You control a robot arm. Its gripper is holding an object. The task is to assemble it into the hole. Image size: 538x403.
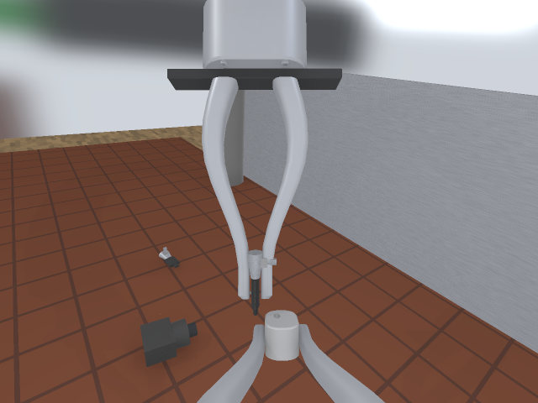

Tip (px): [255, 313]
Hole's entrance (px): [276, 315]
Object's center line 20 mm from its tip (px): [255, 278]
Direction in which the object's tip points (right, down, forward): [0.00, 1.00, 0.04]
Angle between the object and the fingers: 7°

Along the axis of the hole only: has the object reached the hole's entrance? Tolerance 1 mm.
Yes
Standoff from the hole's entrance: 0 mm
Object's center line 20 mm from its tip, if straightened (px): [255, 277]
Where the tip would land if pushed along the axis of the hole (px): [255, 313]

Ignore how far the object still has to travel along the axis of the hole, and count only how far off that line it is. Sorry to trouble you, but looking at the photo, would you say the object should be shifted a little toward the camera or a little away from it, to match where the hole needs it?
toward

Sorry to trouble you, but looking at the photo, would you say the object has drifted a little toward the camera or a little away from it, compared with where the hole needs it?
away

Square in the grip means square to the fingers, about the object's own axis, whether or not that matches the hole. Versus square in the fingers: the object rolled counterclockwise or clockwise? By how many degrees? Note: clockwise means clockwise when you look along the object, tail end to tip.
Can't tell exactly from this view: somewhere between 34° clockwise and 7° counterclockwise. A closer look or another angle would help.

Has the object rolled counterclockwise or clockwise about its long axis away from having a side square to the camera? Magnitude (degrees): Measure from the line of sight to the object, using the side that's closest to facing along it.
Unclear from this view: somewhere between 34° clockwise and 8° counterclockwise. I'd look again from closer, or from another side.

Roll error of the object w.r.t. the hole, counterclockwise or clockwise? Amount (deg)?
Unclear from this view: probably between 14° clockwise and 28° counterclockwise. A closer look or another angle would help.
